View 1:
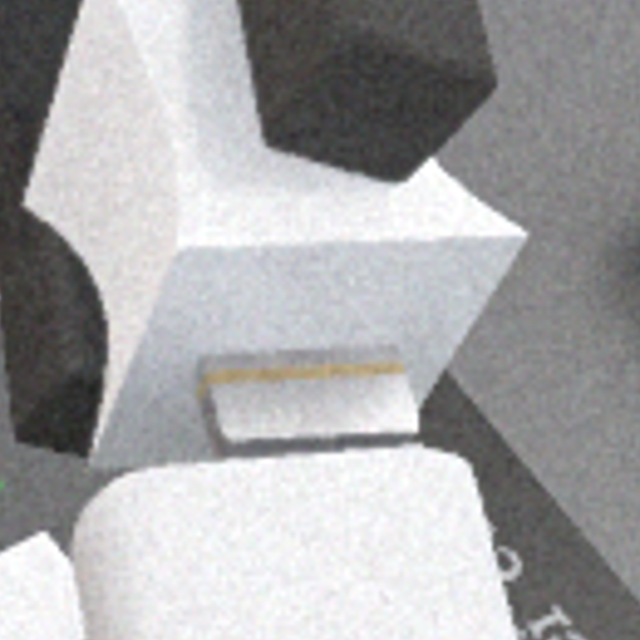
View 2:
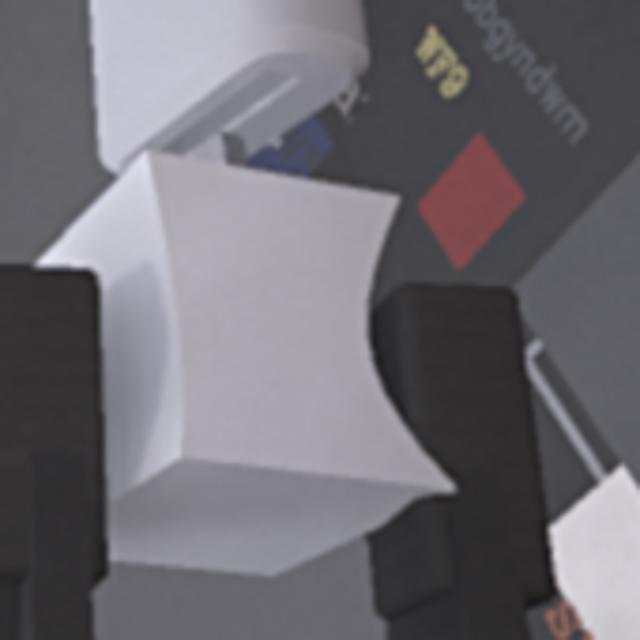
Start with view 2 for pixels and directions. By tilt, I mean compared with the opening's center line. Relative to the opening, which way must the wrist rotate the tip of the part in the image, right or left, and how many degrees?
Right, 1.9 degrees
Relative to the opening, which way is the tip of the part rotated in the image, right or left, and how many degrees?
Left, 1.9 degrees
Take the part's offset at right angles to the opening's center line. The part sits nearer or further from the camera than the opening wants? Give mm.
Further, 3.5 mm.
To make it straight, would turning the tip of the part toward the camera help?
Yes
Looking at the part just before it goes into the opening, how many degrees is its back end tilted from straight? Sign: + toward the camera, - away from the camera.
+1.9°
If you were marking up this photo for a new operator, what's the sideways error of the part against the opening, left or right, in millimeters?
Left, 3.4 mm
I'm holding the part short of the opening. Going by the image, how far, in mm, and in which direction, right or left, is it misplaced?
3.4 mm, left
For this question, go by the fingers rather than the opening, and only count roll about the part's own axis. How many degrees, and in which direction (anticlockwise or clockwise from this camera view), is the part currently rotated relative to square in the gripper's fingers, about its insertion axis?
16.3°, clockwise
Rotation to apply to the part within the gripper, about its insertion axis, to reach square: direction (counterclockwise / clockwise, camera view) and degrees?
counterclockwise, 16.3°
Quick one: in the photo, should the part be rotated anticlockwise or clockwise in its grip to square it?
It should be rotated anticlockwise in its grip.
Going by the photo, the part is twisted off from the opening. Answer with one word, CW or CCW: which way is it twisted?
CCW
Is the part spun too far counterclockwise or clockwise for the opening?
Counterclockwise
